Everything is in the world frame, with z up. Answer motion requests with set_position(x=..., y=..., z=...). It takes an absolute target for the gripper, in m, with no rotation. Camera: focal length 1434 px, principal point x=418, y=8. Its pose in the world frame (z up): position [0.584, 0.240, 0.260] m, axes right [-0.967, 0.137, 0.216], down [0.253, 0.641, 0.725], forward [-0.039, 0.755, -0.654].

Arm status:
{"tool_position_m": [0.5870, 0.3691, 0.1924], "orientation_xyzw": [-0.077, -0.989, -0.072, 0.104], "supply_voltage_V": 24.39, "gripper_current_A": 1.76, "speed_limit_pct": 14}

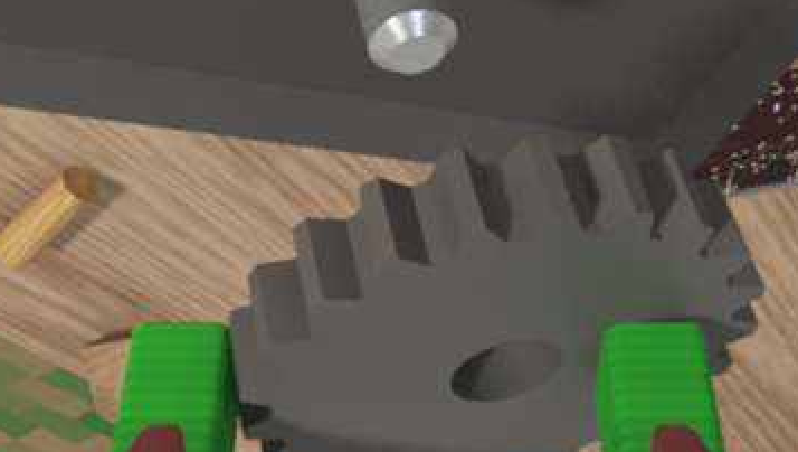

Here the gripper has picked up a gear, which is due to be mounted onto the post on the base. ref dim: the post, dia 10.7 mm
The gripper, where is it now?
[0.5870, 0.3691, 0.1924]

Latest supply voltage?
24.39 V

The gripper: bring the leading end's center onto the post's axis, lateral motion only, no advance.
set_position(x=0.5869, y=0.3694, z=0.1924)
